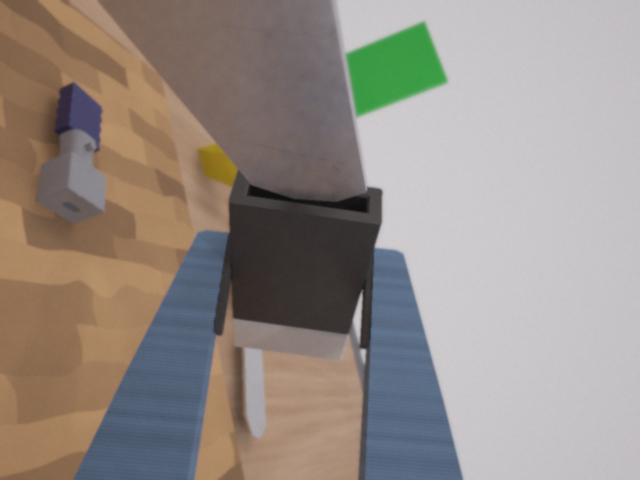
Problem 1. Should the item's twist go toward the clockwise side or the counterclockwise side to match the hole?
counterclockwise

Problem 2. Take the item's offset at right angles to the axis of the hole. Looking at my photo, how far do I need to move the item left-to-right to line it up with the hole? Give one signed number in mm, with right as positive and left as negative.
-1 mm

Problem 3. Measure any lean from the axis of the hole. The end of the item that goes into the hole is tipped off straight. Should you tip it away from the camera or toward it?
toward

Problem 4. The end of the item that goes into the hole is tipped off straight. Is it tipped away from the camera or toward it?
away

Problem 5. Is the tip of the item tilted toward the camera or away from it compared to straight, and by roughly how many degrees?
Away from the camera, 30°

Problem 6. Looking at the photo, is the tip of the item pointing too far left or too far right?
It's pointing too far right.

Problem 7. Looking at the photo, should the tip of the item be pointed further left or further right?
It should be pointed further left.

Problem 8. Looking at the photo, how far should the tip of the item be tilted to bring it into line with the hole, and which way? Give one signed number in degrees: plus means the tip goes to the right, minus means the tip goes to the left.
-12°

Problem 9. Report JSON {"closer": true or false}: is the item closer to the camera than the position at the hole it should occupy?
{"closer": true}
